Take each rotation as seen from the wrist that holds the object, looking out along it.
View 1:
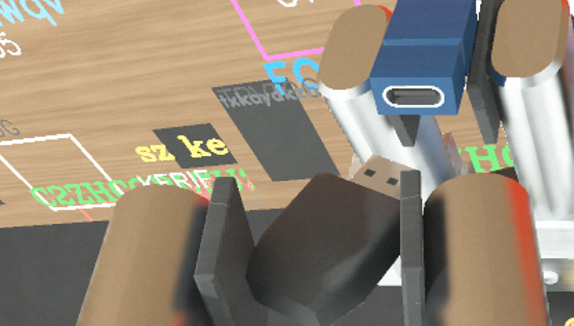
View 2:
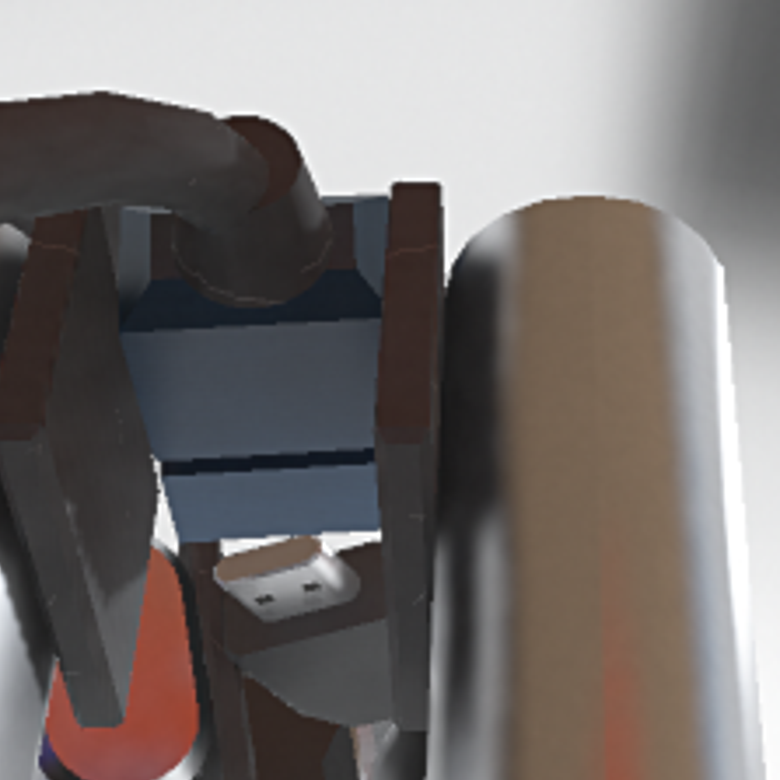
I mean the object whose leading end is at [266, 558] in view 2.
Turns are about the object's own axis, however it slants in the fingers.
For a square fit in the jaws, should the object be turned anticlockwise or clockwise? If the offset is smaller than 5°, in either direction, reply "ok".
Clockwise
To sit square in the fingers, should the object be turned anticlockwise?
No
